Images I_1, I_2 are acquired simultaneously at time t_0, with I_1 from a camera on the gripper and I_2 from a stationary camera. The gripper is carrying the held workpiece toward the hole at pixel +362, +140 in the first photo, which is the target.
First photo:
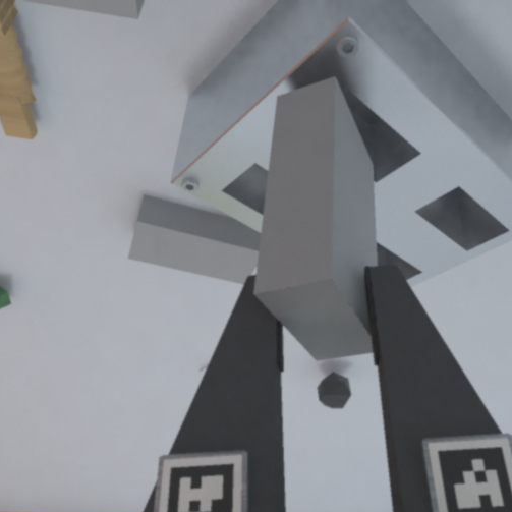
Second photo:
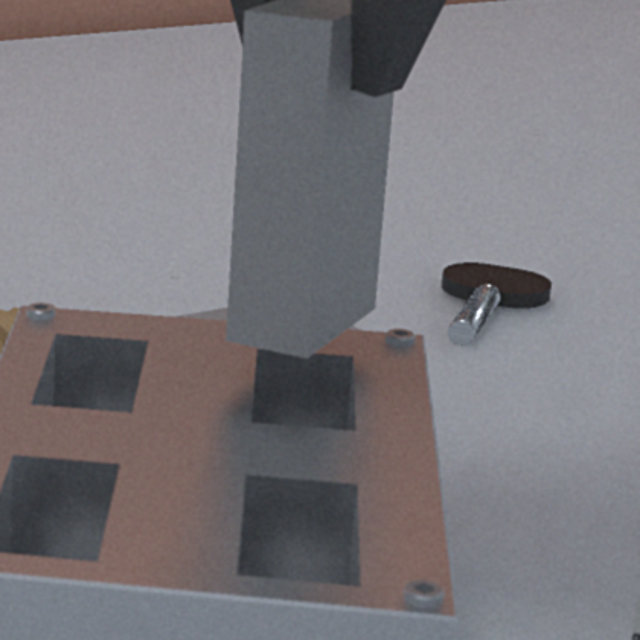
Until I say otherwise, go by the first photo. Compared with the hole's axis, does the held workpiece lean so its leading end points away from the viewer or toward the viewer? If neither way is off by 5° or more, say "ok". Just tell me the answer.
ok

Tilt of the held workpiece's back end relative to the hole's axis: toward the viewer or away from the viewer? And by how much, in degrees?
Toward, 1°

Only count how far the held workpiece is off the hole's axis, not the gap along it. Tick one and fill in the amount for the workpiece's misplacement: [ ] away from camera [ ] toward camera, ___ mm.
Toward camera, 11.1 mm

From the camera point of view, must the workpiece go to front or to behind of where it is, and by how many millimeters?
To behind, 11.1 mm

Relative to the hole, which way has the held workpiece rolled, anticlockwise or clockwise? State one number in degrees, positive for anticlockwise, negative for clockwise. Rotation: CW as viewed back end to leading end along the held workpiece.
-23

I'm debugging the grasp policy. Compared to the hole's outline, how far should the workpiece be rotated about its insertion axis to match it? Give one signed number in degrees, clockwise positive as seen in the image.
-23°

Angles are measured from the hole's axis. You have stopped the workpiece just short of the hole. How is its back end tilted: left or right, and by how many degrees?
Left, 2°

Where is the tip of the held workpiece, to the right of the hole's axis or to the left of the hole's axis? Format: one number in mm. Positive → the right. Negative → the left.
-11.1

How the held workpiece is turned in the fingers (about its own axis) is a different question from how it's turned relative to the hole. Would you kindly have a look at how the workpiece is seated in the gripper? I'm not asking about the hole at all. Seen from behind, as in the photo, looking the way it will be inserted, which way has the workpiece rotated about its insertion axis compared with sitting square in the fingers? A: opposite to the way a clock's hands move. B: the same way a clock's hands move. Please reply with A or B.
A

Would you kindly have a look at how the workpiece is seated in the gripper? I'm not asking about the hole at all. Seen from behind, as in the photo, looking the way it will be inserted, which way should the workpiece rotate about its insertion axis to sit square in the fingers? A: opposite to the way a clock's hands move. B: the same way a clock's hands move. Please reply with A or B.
B
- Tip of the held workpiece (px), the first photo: (328, 132)
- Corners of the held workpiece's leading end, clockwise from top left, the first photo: (277, 95), (335, 76), (373, 164), (322, 178)
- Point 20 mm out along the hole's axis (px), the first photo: (365, 183)
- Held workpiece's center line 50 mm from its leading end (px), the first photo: (324, 261)
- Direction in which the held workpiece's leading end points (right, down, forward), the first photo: [0.04, -0.82, 0.57]
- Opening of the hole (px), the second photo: (304, 387)
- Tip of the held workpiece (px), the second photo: (302, 324)
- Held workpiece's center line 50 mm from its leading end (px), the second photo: (318, 93)
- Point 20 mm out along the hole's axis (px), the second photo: (311, 297)
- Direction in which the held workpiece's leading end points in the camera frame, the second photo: [0.00, 0.93, 0.36]
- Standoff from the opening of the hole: 7.8 mm
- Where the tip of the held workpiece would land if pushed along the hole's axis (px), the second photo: (299, 358)
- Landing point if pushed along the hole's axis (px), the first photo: (327, 116)

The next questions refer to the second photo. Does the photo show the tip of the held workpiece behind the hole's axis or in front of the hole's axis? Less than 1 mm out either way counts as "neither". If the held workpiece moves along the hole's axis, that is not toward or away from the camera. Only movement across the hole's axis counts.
Behind
